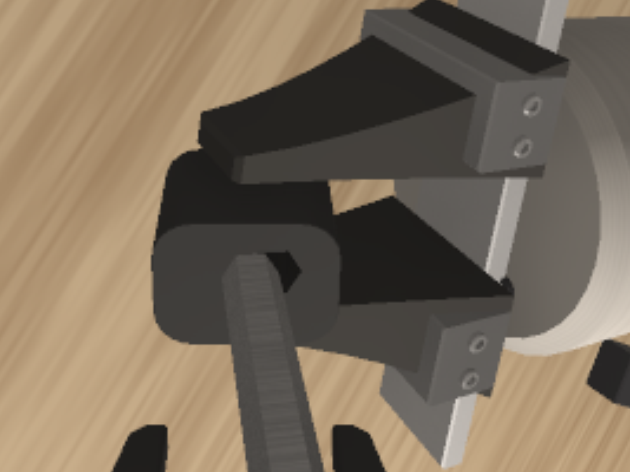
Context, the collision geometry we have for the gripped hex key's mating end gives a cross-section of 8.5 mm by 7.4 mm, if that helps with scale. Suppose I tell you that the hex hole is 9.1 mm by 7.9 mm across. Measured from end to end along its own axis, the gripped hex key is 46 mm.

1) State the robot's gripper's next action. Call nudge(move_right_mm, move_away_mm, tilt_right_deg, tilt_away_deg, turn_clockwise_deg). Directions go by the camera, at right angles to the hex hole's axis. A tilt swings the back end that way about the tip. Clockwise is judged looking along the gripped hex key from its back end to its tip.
nudge(3.6, 4.6, -7, -1, 0)

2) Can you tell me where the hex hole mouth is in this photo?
(273, 271)

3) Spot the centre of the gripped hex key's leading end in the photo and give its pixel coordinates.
(249, 273)

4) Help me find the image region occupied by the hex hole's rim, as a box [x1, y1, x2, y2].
[246, 250, 300, 292]

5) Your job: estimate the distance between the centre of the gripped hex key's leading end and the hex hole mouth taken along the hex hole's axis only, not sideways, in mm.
6.5 mm

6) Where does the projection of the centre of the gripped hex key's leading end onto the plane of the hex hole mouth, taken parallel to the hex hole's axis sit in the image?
(250, 246)
